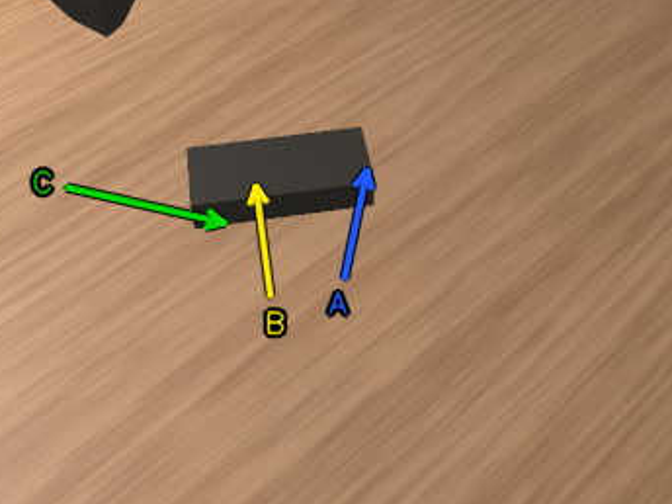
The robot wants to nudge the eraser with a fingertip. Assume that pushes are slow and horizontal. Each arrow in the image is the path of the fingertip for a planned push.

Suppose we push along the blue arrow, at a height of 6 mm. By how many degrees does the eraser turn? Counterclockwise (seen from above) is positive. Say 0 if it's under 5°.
30

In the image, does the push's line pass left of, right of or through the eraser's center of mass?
Right of it

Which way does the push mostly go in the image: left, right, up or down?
up

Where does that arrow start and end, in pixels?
From (344, 277) to (366, 170)
